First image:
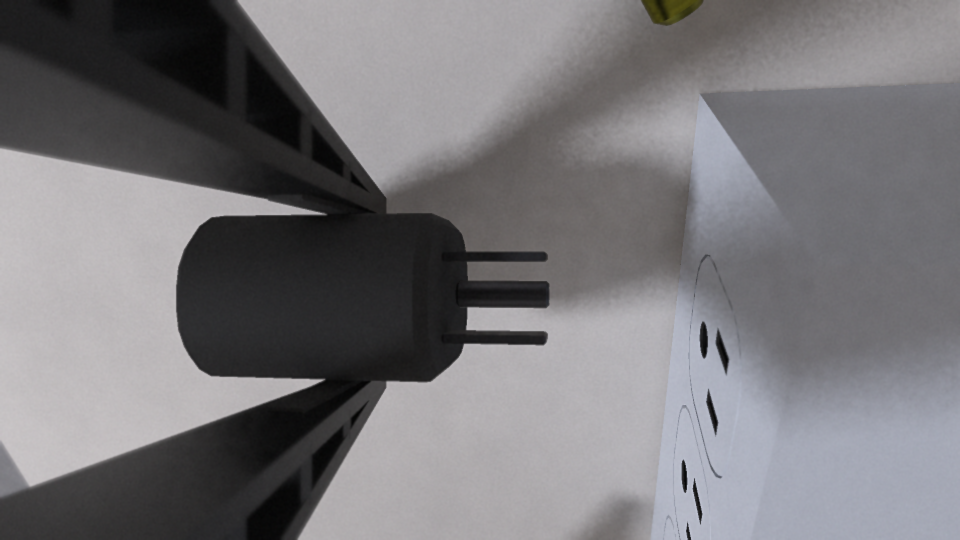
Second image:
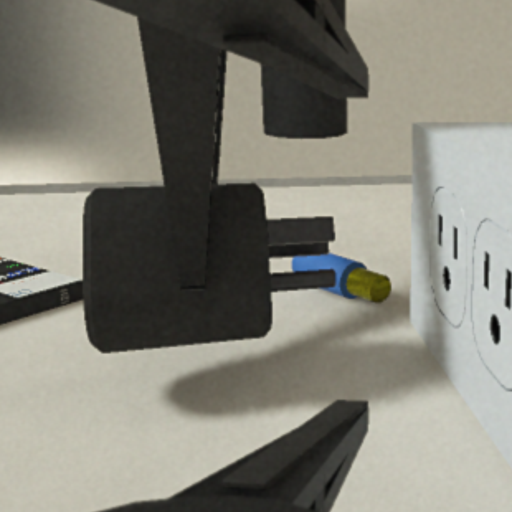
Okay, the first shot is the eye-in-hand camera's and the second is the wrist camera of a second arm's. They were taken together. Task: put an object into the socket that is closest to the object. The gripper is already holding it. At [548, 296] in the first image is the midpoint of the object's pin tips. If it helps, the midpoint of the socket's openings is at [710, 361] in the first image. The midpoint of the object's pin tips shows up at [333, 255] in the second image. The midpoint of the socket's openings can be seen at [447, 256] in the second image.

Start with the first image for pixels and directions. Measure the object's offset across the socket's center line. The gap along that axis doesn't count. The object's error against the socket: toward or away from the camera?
Toward
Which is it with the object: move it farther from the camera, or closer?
Move it farther from the camera, 6.0 mm.
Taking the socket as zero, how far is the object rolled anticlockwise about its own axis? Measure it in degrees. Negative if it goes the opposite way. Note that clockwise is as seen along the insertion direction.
31
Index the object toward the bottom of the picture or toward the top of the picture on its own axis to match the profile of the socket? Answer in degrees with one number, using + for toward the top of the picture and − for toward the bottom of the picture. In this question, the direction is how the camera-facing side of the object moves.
-31
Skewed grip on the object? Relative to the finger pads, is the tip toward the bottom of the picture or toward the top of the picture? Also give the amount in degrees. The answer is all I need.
0 degrees
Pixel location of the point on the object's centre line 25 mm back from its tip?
[400, 295]
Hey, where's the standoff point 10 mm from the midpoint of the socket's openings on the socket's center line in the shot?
[648, 360]
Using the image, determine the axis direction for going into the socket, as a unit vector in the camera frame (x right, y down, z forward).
[0.99, 0.00, -0.15]
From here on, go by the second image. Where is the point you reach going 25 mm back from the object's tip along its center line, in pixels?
[229, 262]
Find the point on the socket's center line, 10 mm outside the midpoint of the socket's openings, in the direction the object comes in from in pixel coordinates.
[408, 259]
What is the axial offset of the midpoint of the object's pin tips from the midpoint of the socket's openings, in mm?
26.6 mm
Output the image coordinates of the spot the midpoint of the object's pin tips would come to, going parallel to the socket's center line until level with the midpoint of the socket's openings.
[433, 248]
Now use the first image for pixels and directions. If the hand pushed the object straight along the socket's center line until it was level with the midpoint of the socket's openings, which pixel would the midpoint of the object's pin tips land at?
[717, 297]
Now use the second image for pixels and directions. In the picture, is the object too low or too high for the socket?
It's too high in the picture.
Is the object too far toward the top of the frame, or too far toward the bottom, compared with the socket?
Too far toward the top
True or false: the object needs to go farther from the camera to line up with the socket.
False
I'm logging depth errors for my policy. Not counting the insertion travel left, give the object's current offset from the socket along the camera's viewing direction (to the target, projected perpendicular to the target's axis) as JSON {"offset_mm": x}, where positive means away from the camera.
{"offset_mm": 11.8}
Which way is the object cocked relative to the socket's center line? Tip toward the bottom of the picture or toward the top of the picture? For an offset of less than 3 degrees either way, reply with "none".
none
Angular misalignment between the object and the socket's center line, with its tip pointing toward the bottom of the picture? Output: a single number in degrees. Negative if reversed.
0
